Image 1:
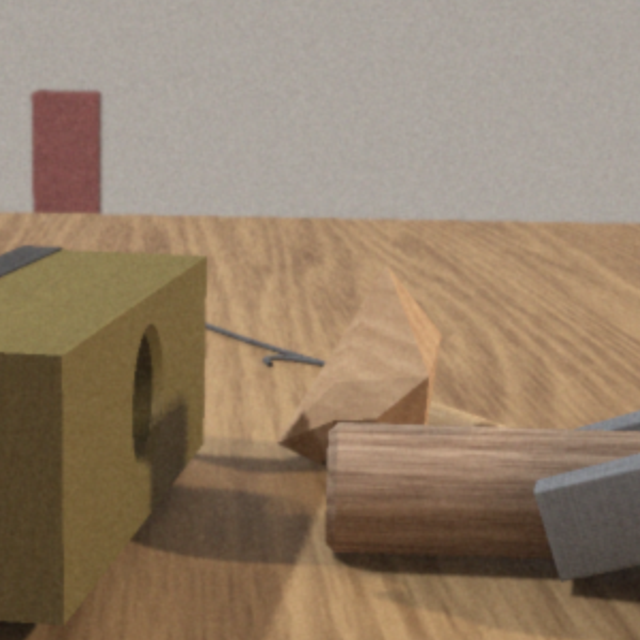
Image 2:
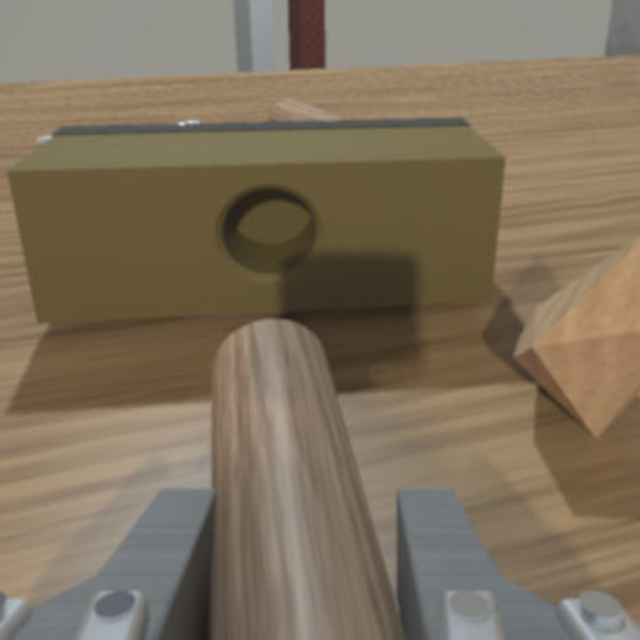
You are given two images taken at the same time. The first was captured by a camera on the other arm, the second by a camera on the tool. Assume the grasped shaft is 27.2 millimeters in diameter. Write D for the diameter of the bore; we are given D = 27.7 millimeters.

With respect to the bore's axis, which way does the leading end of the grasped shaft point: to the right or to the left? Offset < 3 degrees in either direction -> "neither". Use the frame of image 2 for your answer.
left

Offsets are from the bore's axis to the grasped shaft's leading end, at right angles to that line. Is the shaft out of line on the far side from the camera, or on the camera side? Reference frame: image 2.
On the far side from the camera, 16.6 mm.
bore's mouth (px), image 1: (148, 399)
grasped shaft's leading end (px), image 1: (326, 487)
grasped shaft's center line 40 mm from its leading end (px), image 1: (519, 493)
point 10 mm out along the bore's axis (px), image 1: (195, 401)
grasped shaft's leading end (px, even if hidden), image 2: (269, 363)
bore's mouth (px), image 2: (269, 235)
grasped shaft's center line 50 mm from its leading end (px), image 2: (293, 544)
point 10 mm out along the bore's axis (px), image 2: (269, 250)
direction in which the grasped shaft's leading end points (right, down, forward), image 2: [-0.18, -0.34, 0.92]
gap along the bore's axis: 38.4 mm
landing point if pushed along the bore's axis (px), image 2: (271, 285)
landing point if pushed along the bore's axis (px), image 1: (147, 475)

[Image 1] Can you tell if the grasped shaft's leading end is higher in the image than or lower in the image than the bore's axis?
lower

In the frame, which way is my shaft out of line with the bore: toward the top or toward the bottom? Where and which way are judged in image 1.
bottom

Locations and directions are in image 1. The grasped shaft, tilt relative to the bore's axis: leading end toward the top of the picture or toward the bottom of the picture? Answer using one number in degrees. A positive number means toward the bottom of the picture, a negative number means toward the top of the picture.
2

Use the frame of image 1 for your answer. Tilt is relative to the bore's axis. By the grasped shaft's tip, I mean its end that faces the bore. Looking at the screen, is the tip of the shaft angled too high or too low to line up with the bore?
Too low
